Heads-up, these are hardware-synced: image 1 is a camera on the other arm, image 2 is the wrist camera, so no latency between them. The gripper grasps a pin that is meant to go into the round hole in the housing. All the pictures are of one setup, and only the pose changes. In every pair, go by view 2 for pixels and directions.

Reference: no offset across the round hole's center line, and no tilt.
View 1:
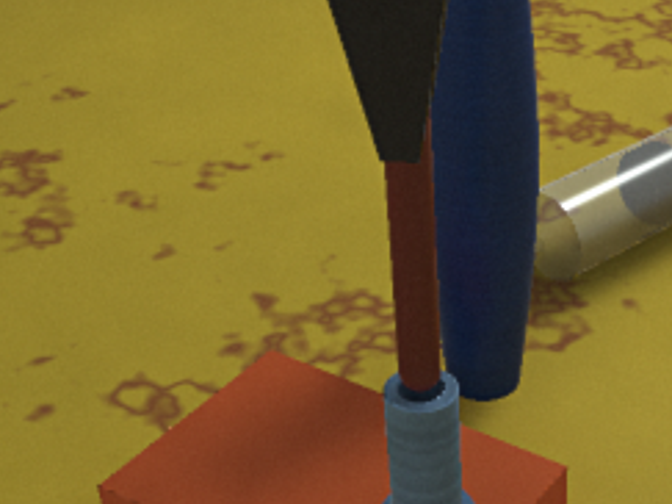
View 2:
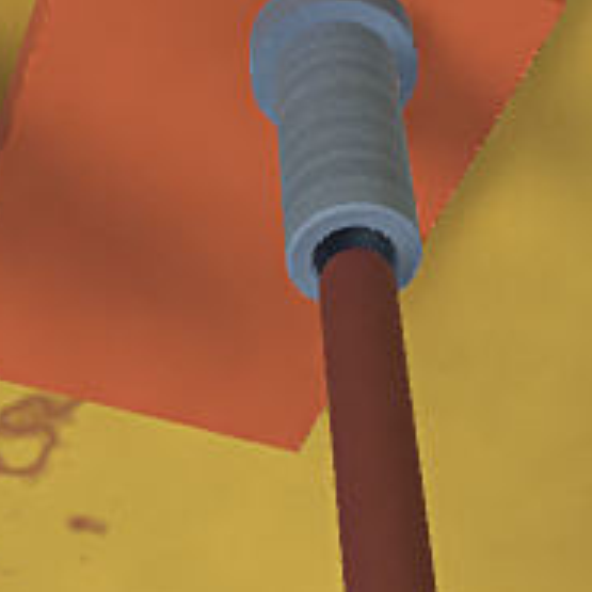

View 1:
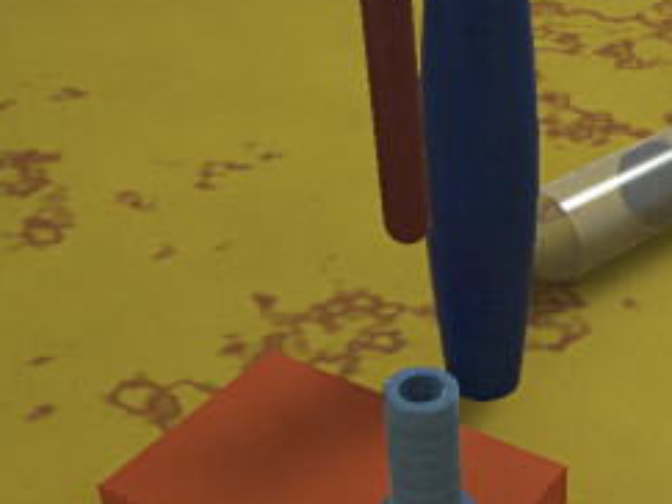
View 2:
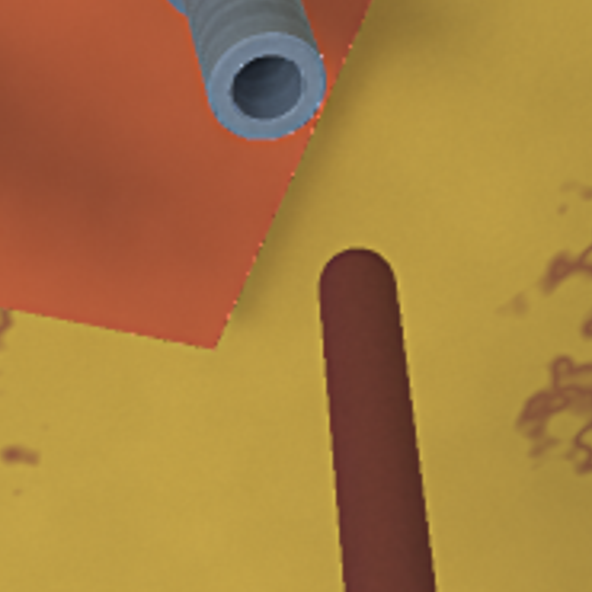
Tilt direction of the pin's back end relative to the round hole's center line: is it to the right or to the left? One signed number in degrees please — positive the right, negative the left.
-8
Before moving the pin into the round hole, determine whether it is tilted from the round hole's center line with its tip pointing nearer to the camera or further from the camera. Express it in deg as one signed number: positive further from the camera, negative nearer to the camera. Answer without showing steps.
-2
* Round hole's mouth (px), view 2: (268, 90)

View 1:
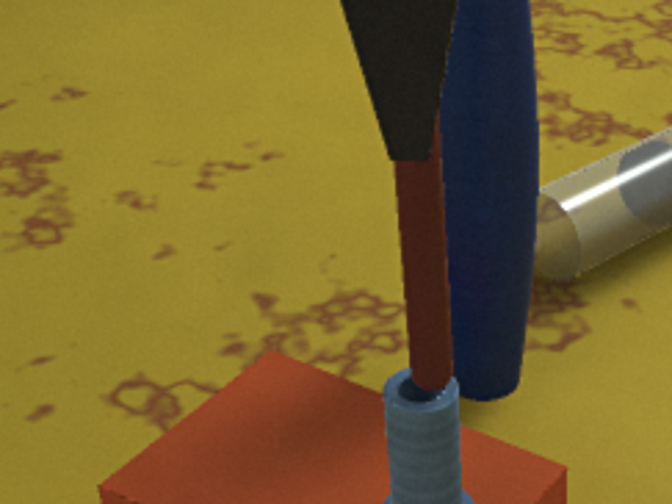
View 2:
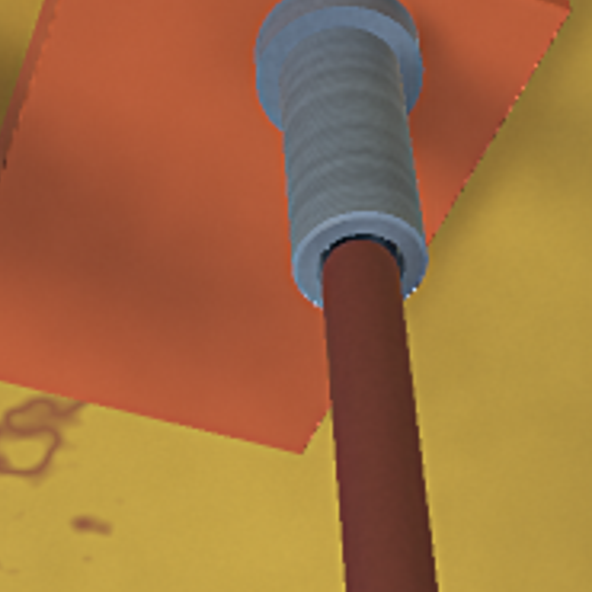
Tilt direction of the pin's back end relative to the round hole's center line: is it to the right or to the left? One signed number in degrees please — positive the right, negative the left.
0
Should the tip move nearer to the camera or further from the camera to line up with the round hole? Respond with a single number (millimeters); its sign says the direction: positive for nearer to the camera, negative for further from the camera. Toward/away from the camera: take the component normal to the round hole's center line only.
-2
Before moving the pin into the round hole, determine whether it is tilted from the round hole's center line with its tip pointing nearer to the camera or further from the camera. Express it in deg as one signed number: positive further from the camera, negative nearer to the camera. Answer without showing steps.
-1
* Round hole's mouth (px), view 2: (360, 268)

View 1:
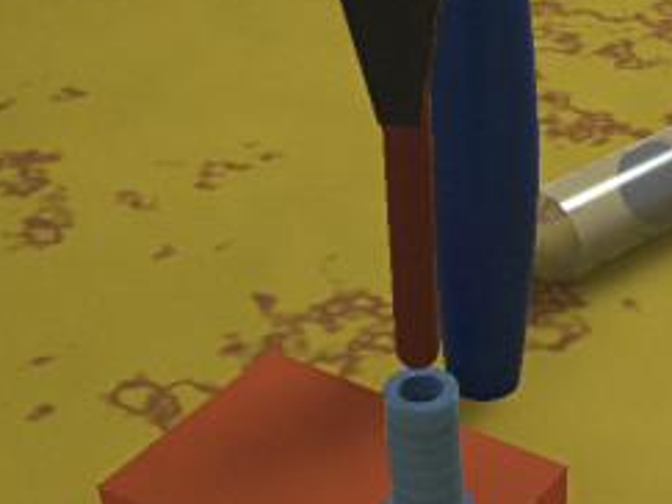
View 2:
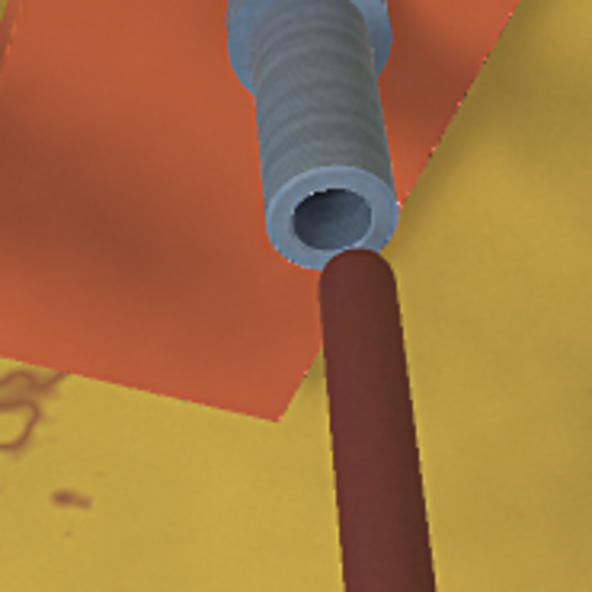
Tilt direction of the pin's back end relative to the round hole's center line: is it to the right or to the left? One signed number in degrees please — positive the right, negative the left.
-1
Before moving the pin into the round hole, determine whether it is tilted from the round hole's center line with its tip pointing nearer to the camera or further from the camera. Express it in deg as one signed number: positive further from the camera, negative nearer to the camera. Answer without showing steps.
0
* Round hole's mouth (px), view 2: (332, 222)
